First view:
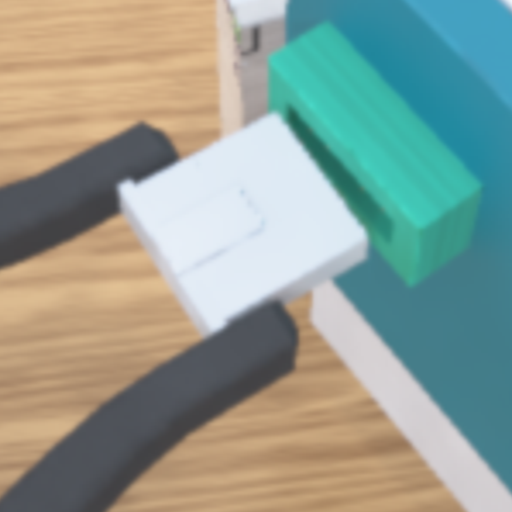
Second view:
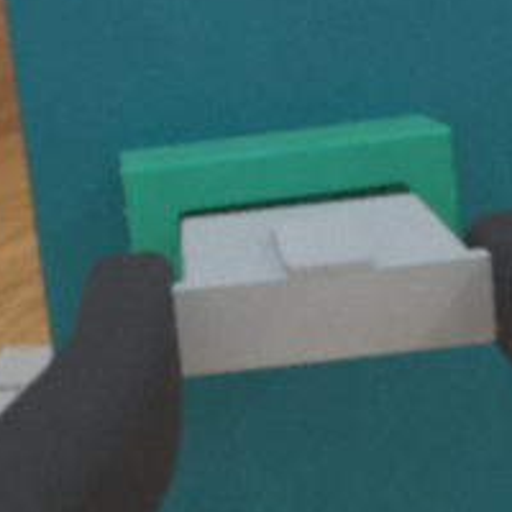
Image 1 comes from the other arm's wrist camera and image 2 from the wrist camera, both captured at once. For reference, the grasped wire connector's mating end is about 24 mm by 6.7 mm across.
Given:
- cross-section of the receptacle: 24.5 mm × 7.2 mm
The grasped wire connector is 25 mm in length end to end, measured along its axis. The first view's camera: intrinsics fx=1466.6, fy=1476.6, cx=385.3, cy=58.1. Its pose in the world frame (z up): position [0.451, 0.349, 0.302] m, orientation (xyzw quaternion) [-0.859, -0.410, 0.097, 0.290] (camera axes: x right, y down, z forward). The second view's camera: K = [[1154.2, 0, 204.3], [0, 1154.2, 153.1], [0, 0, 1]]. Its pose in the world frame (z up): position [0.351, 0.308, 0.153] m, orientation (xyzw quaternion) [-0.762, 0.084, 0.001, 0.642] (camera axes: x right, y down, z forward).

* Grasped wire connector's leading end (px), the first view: (320, 183)
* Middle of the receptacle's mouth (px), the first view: (338, 172)
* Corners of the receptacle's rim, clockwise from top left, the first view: (286, 100), (394, 221), (390, 246), (285, 127)
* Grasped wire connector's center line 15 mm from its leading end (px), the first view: (229, 234)
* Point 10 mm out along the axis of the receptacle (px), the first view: (281, 209)
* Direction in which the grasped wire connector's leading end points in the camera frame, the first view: [0.82, -0.43, 0.37]
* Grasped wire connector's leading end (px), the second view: (301, 237)
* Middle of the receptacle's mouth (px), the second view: (297, 229)
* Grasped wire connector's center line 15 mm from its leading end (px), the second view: (320, 280)
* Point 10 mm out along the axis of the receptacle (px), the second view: (316, 253)
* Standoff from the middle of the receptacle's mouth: 3.0 mm
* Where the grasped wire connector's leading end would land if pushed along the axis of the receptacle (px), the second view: (296, 231)
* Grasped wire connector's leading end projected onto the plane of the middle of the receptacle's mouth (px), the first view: (337, 172)
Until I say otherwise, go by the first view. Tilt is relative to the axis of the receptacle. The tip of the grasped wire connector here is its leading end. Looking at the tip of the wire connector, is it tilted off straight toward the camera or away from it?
Toward
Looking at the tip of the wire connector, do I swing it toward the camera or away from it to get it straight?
Away
